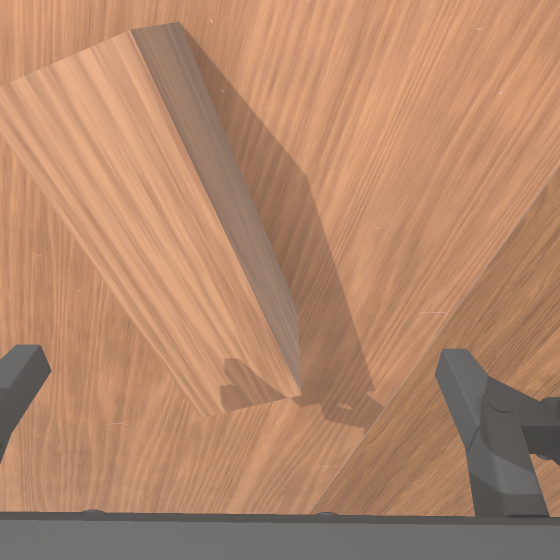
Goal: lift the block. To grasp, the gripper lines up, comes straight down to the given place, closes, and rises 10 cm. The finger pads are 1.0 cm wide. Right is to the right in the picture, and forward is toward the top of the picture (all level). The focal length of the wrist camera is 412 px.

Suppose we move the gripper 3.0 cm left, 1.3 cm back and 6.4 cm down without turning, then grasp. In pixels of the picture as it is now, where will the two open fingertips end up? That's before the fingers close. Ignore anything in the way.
(58, 269) and (310, 271)

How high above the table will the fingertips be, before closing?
5.2 cm

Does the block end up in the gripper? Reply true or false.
true

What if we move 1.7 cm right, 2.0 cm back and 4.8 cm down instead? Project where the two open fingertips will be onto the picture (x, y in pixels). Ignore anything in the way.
(165, 307) and (433, 310)

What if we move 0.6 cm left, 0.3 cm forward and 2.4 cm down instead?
(62, 294) and (396, 297)

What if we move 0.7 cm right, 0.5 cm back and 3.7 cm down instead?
(122, 293) and (421, 296)

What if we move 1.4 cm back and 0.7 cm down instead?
(72, 375) and (420, 378)
